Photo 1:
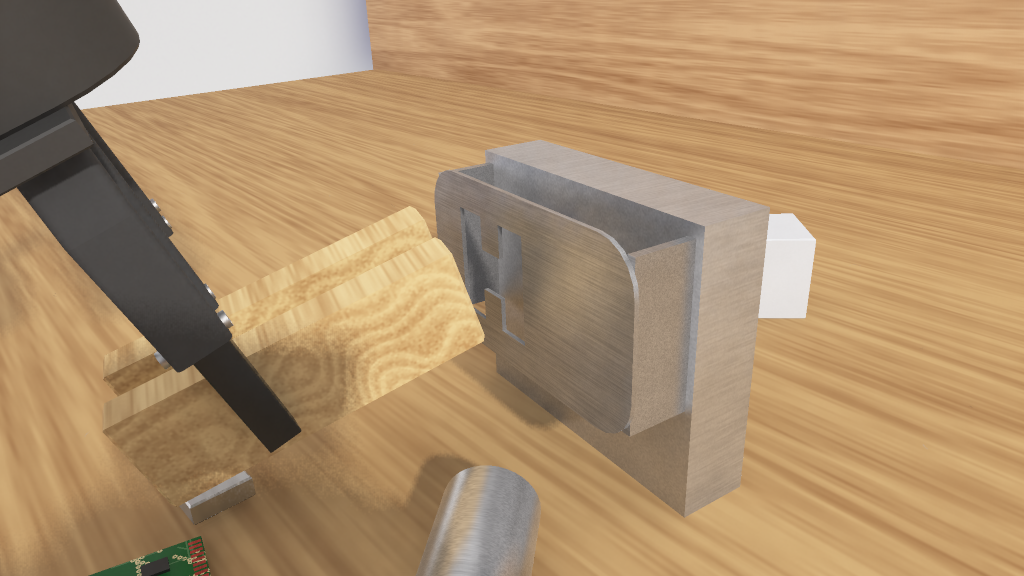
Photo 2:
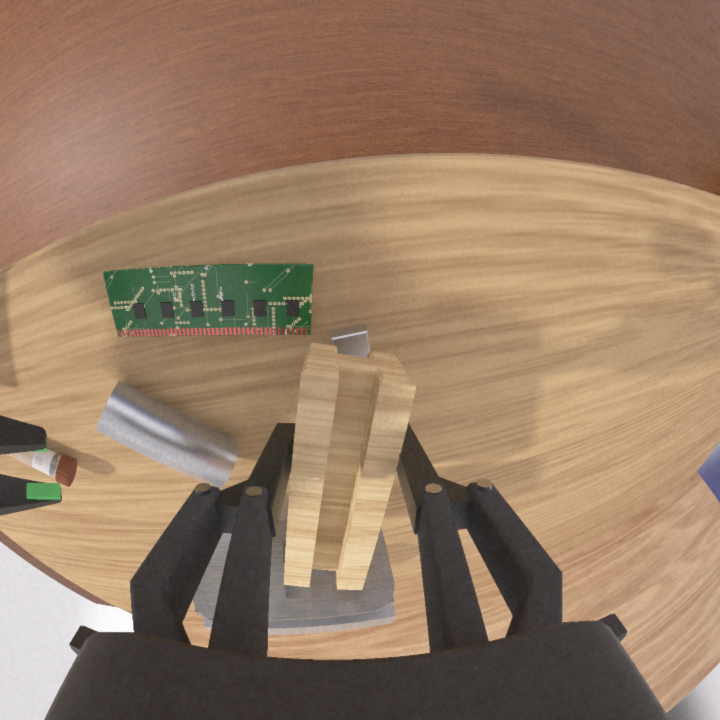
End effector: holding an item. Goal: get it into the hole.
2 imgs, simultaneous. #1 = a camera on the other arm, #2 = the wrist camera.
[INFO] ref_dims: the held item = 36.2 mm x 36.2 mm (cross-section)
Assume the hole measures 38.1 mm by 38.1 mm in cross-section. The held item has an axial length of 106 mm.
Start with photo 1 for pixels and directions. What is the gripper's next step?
Tilt the item's back end 11.6° toward the top of the picture and 17.6° nearer to the camera, pivoting on its tip. Turn it 6.6° anticlockwise, as seen from its back end. Move the item 4.9 mm toward the bottom of the picture. Then slide it straight in.
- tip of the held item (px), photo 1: (449, 270)
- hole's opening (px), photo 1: (491, 274)
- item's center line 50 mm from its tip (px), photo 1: (309, 343)
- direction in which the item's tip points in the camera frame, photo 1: [0.87, -0.46, 0.19]
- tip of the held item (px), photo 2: (322, 561)
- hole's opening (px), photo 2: (318, 564)
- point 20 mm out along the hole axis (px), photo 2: (316, 550)
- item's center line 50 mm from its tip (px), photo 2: (335, 487)
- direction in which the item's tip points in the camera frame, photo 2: [-0.16, 0.95, 0.25]
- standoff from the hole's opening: 14.3 mm
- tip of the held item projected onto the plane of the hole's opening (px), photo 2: (324, 570)
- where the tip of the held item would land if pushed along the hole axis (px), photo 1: (486, 260)
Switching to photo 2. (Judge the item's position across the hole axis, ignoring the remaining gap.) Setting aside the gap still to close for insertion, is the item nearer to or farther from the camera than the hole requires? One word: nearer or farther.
nearer
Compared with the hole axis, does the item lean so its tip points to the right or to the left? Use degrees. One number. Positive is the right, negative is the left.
-11.3
